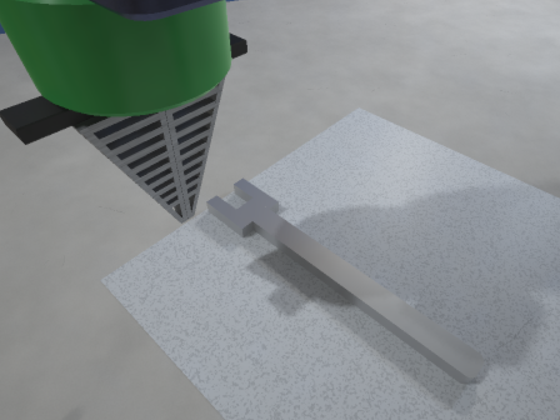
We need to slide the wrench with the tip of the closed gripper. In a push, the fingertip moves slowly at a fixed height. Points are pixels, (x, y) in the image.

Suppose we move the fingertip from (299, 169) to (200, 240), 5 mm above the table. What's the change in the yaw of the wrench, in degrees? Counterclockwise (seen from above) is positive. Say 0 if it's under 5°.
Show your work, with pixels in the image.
In the image, it goes mostly left.
The center of mass is at (317, 259).
The push's line passes above the center of mass.
Pushing left, above the center of mass, turns it counterclockwise.
Answer: 30
